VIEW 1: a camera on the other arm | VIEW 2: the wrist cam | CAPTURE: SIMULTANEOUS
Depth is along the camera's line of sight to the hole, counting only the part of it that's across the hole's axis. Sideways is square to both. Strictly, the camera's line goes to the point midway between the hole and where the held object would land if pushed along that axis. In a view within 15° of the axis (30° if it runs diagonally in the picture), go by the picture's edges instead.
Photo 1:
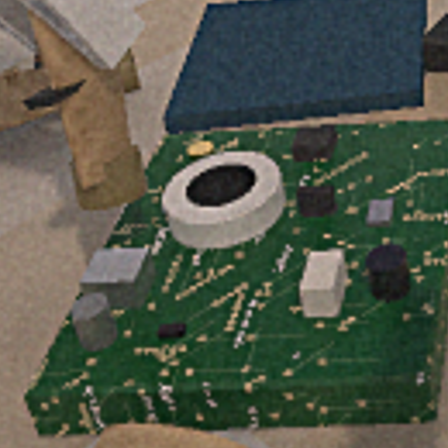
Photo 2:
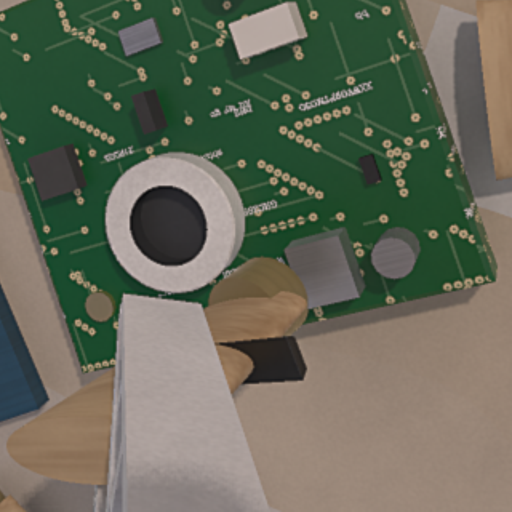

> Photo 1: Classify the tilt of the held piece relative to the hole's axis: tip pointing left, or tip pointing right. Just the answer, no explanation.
left
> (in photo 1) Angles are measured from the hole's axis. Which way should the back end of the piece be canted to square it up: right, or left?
It should be canted left.
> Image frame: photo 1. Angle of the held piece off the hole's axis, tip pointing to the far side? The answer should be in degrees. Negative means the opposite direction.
-19
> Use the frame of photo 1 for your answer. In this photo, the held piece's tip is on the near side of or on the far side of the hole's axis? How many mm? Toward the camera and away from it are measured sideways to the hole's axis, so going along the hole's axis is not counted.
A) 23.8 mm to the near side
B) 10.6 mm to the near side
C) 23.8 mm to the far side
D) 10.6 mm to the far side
B
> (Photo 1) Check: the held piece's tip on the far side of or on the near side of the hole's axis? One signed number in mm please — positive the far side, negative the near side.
-10.6
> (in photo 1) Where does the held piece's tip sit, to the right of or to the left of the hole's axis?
left
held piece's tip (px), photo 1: (114, 198)
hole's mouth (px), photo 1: (221, 184)
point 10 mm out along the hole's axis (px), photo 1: (211, 146)
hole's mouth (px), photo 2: (167, 226)
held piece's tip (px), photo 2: (273, 293)
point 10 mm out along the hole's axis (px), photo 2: (147, 238)
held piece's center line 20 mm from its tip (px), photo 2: (204, 350)
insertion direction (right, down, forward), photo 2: [0.41, -0.12, 0.90]
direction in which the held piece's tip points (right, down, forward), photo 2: [0.63, -0.29, 0.72]
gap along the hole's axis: 11.9 mm
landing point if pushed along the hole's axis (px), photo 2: (289, 274)
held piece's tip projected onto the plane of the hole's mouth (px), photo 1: (129, 246)
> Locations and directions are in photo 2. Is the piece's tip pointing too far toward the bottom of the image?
No
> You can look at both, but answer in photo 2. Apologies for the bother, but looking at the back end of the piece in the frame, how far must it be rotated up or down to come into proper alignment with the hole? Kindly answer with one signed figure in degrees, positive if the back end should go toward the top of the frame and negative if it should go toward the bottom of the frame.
+11°
